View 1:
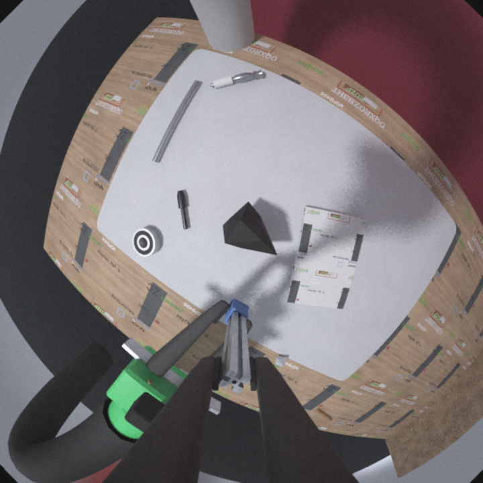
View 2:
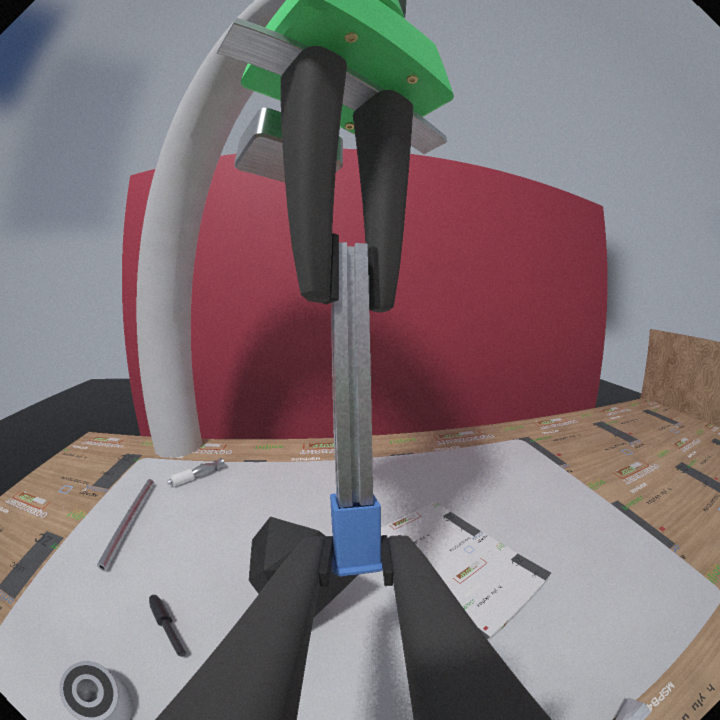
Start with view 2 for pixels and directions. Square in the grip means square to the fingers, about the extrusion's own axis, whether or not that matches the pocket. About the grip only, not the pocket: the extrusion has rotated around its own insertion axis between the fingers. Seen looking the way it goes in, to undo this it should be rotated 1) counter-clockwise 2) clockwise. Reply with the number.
1
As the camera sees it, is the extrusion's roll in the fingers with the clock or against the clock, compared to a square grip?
with the clock
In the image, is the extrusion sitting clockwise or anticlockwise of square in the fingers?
clockwise
